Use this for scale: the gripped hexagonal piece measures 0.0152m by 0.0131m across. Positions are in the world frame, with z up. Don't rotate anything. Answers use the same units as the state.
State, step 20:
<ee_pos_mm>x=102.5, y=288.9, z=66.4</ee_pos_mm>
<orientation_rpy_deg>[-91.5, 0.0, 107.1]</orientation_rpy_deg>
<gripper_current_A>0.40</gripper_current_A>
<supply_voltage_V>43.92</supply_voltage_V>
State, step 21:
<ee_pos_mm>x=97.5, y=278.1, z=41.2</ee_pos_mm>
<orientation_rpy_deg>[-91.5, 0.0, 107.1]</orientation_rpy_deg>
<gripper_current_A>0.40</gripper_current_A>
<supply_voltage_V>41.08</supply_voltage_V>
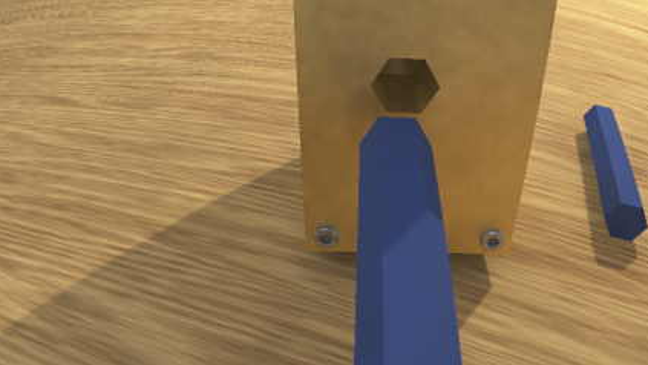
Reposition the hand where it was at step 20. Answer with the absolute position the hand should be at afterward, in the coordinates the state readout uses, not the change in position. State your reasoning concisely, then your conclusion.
Now at x=97.5, y=278.1, z=41.2
Move by x=5.0, y=10.8, z=25.2
x: 97.5 + 5.0 = 102.5
y: 278.1 + 10.8 = 288.9
z: 41.2 + 25.2 = 66.4
Final answer: x=102.5, y=288.9, z=66.4
